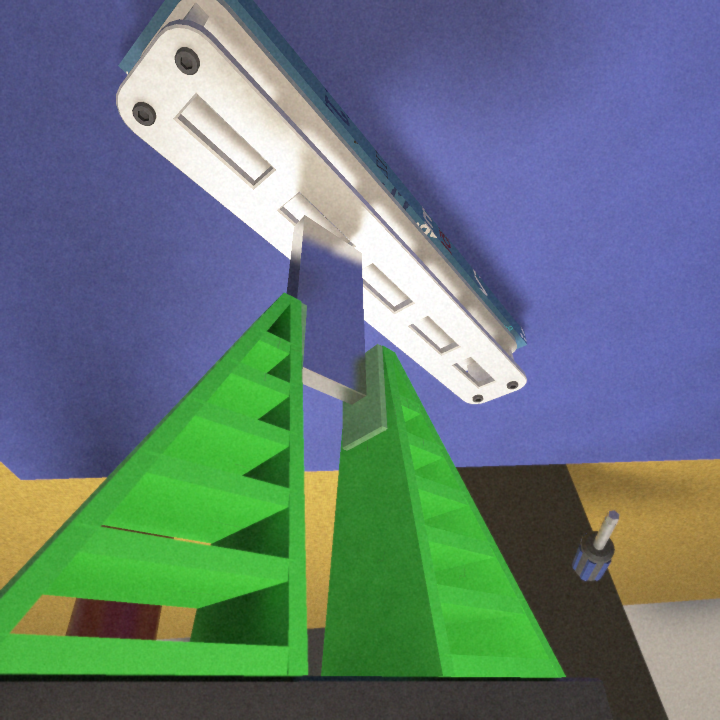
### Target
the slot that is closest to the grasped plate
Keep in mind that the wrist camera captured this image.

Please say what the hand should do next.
Turn the grasped plate 10 deg clockwise, as seen from its rear end. Move the grasped plate 3 mm to the left and 1 mm away from the viewer. Then slide it straight in.
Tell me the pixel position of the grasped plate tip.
(328, 239)
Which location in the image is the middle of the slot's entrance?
(318, 229)
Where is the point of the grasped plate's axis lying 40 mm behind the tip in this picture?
(324, 381)
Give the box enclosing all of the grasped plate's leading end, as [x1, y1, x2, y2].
[293, 214, 361, 262]
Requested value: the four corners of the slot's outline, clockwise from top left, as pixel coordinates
(279, 210), (299, 194), (353, 246), (334, 259)
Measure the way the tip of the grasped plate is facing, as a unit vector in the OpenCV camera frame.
[-0.02, -0.80, 0.60]
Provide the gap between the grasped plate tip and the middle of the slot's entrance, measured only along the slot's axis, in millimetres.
5 mm
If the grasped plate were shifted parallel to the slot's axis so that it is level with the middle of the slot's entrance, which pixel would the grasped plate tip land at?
(329, 226)
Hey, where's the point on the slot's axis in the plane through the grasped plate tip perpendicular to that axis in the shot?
(317, 242)
